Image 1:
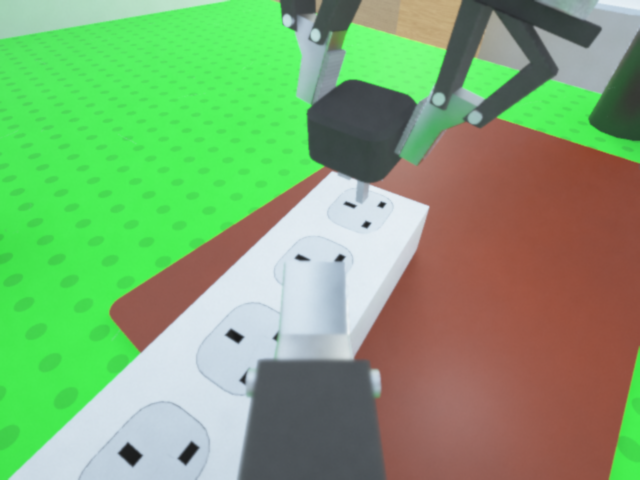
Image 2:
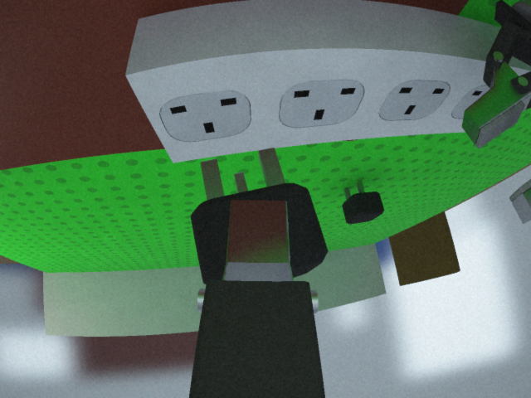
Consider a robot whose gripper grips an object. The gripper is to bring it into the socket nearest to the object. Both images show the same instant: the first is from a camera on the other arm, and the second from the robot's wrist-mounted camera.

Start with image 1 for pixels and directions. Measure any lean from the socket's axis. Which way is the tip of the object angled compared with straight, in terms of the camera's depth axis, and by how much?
Away from the camera, 5°
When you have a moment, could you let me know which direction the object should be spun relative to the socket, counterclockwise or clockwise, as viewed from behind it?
Counterclockwise
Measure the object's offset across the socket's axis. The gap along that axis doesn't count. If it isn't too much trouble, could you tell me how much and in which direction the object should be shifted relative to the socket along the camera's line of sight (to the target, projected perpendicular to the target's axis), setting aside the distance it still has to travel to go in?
10.8 mm away from the camera
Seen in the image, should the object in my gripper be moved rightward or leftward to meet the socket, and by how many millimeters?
Rightward, 4.0 mm
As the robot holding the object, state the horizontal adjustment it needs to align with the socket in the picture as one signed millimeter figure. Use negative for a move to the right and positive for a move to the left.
-4.0 mm
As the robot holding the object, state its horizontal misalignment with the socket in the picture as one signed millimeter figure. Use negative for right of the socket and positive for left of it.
+4.0 mm
